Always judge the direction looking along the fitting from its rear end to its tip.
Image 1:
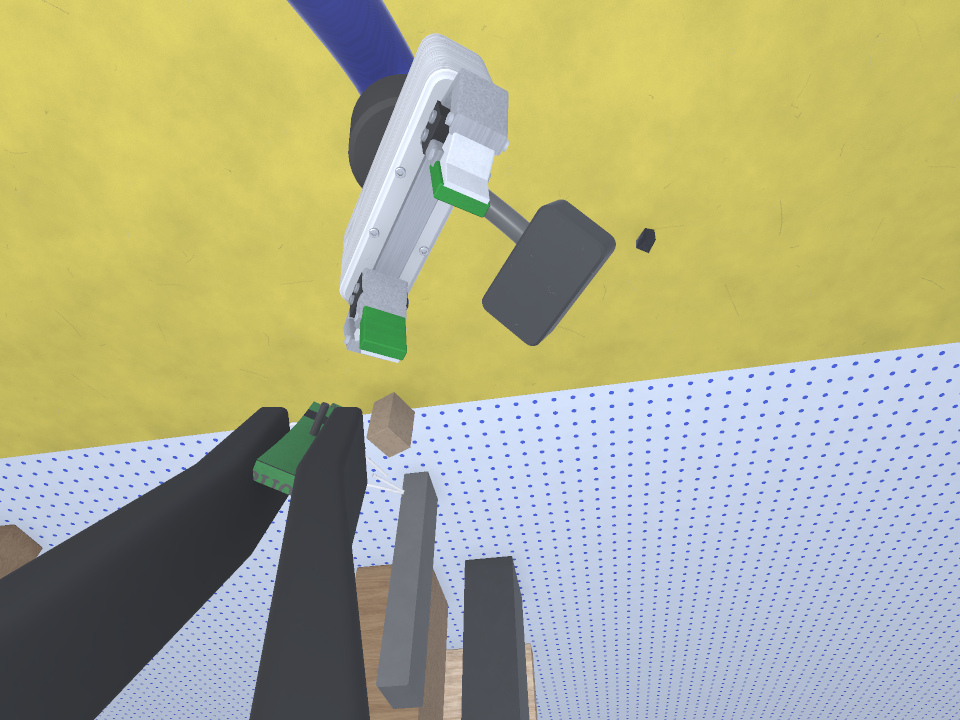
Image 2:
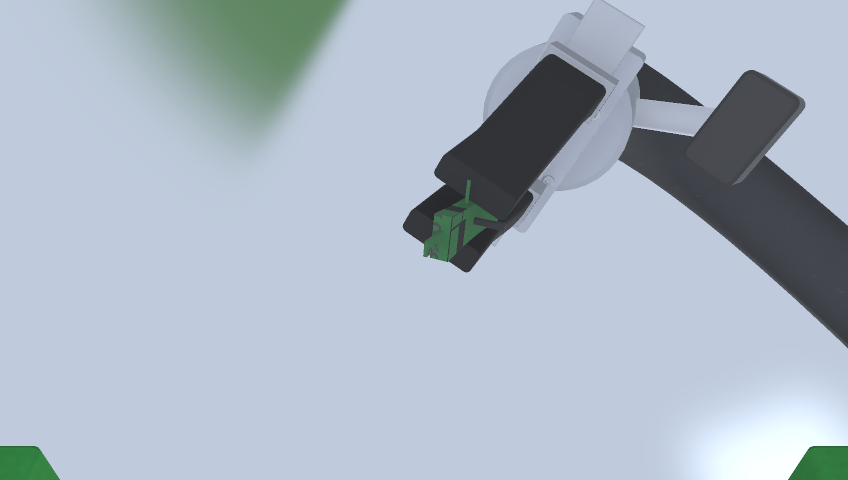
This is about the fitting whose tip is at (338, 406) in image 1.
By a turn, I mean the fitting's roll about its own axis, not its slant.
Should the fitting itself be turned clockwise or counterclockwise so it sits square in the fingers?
counterclockwise
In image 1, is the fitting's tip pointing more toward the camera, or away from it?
away
